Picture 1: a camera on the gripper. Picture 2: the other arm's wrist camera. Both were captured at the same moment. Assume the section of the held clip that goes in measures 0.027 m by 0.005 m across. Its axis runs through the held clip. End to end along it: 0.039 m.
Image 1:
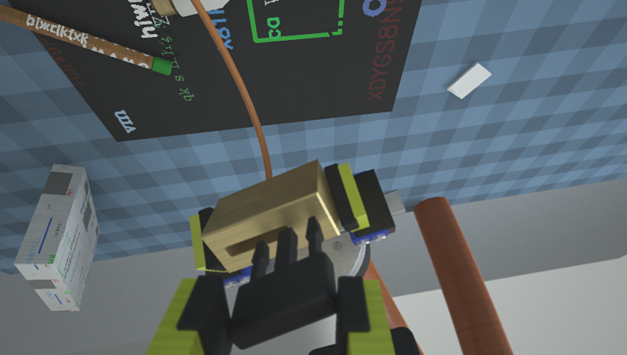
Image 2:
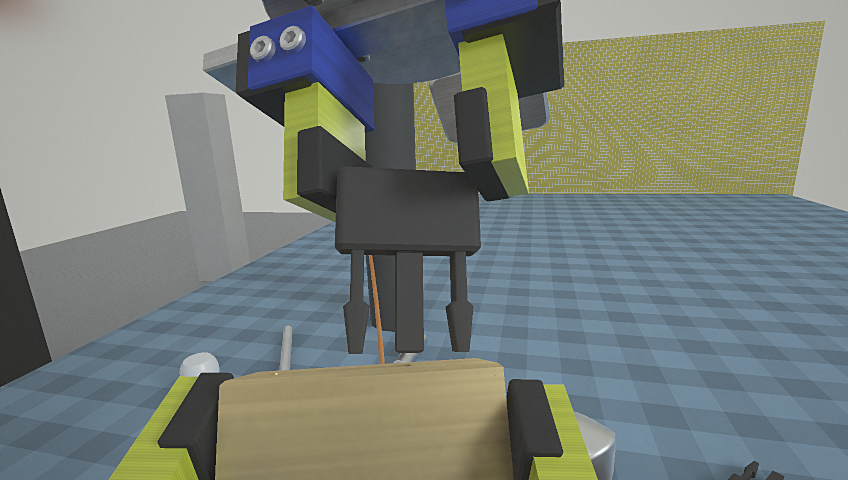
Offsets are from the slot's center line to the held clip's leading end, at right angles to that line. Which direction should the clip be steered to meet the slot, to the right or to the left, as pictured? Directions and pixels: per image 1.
It should be steered to the left.
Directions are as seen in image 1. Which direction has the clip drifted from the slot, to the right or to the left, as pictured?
It has drifted to the right.
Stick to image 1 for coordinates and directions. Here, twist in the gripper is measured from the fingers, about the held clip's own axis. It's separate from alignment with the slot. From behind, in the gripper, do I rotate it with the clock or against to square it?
with
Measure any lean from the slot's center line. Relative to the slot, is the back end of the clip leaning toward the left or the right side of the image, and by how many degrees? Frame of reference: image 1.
Toward the right side, 2 degrees
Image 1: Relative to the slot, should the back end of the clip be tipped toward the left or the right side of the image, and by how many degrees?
Toward the left side, 2 degrees
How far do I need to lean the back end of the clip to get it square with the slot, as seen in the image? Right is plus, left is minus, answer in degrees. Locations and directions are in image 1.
-2°
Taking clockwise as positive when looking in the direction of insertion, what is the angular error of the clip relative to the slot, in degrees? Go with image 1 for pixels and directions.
-4°
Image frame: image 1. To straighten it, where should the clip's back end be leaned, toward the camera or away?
It should be leaned away from the camera.
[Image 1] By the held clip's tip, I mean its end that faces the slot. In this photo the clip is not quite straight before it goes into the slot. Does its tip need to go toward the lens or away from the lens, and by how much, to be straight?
Toward the lens, 2°
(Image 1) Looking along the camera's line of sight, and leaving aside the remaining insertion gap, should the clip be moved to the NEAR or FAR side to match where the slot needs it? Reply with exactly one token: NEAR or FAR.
FAR
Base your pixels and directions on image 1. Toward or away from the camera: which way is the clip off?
Toward the camera
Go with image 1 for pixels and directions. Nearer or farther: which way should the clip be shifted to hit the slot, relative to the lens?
Farther
